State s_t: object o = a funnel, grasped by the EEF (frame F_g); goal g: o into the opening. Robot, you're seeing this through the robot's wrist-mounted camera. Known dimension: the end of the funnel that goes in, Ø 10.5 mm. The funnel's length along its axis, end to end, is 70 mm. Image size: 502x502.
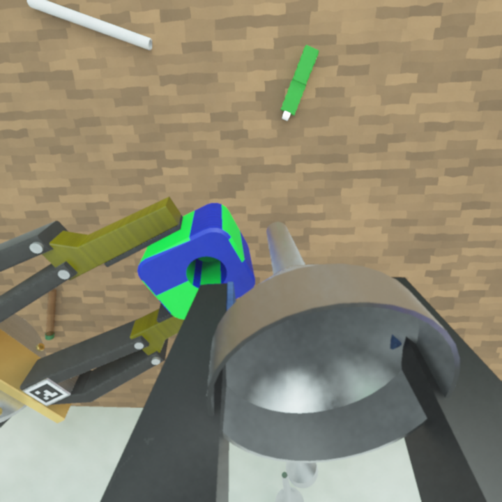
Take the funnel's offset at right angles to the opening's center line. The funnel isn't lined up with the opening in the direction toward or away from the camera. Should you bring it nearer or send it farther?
Farther
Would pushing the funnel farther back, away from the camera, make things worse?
No
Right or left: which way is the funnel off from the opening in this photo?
It's off to the right.
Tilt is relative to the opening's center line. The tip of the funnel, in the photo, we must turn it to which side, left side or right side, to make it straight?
left
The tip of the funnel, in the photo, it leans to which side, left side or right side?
right
